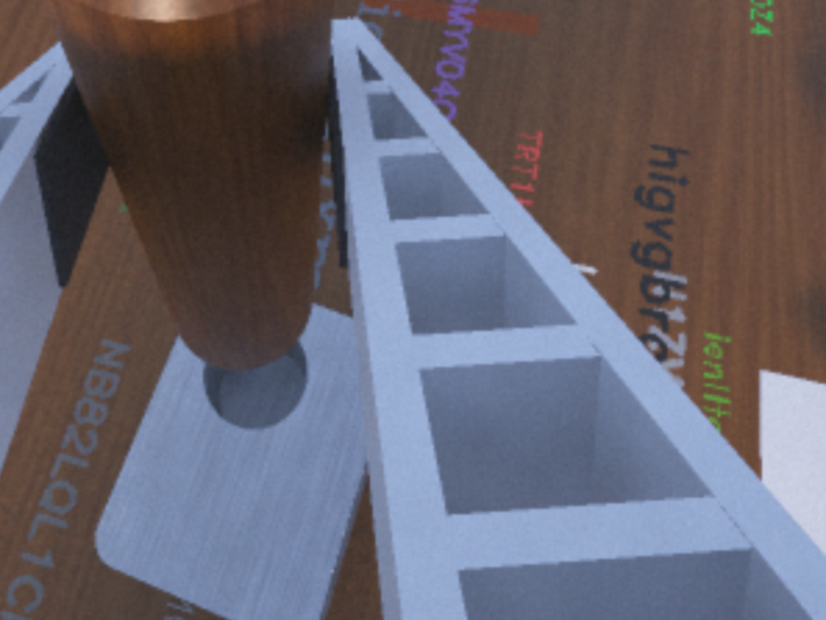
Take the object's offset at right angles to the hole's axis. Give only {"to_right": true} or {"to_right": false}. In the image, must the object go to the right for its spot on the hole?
{"to_right": false}

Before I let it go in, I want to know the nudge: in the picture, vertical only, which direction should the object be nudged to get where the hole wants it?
Down

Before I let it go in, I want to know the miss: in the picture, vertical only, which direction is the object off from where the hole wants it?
Up

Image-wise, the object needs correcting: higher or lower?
Lower

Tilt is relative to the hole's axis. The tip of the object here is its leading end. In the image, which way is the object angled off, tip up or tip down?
Tip down
